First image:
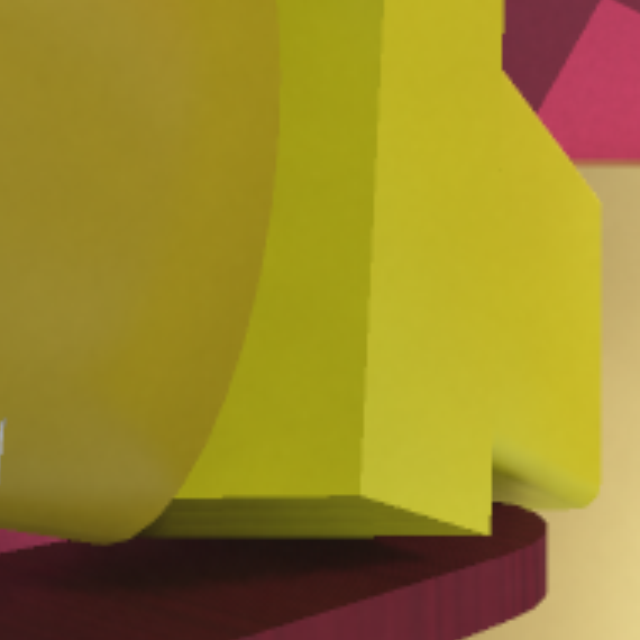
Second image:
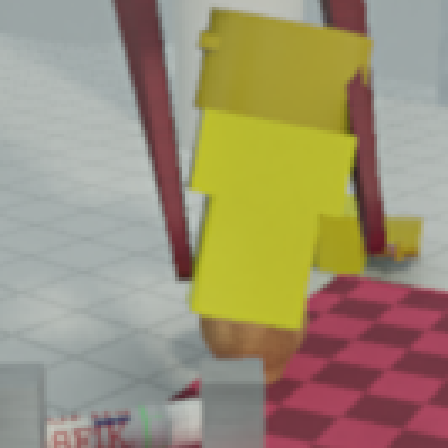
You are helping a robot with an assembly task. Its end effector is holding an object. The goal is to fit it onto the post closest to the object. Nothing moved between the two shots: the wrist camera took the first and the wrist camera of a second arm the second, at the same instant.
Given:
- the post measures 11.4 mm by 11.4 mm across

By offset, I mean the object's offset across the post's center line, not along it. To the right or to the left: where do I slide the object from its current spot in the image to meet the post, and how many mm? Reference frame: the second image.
To the left, 1.6 mm
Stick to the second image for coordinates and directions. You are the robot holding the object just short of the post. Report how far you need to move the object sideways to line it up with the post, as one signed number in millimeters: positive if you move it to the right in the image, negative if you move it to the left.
-1.6 mm
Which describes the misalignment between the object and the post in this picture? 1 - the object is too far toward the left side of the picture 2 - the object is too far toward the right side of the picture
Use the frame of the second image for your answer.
2
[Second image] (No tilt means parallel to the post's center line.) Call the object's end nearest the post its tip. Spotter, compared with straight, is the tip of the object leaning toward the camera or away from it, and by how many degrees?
Toward the camera, 14°
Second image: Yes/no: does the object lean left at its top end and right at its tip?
no
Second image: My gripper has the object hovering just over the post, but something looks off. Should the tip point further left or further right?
Further right.
